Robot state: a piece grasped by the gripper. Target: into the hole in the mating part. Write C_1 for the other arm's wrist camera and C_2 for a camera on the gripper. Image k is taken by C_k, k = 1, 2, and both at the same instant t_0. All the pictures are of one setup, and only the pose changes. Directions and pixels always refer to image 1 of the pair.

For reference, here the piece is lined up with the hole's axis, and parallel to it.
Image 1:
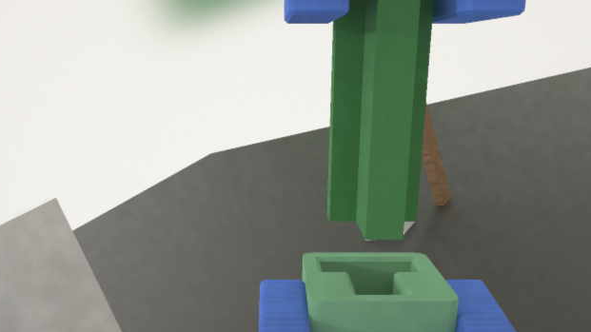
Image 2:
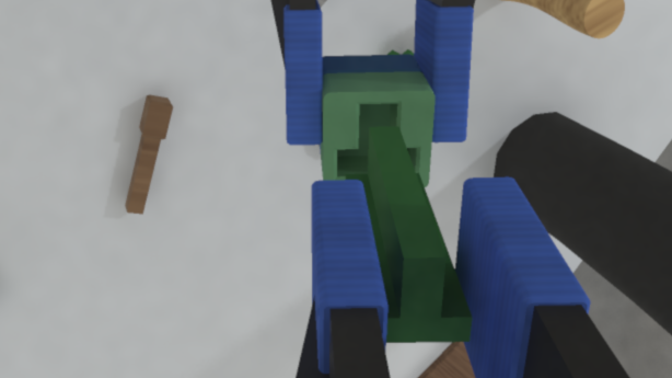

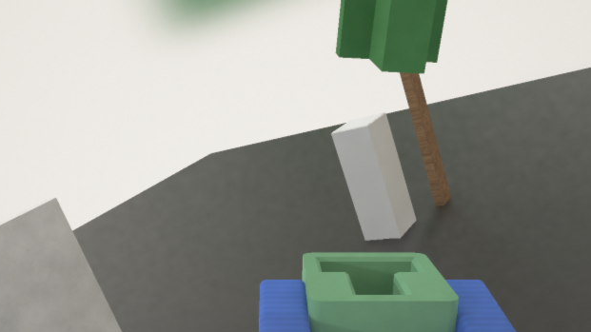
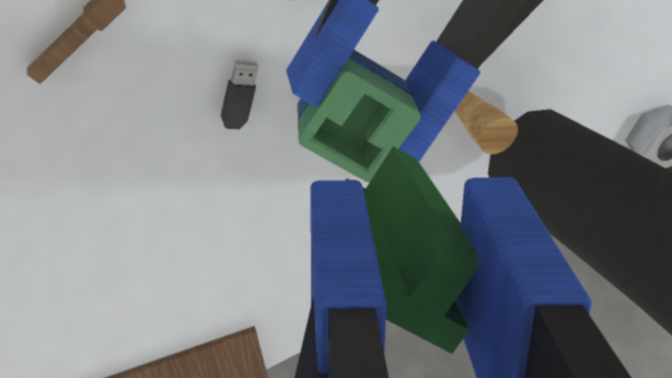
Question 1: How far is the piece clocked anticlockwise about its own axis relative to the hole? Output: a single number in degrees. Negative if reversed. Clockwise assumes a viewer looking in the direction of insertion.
1
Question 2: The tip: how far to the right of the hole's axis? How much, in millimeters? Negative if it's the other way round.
1
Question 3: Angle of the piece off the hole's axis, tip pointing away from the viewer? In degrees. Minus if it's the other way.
8
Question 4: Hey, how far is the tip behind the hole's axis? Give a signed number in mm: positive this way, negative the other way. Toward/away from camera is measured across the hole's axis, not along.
-4
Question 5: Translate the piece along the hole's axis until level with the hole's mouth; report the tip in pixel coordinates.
(378, 283)
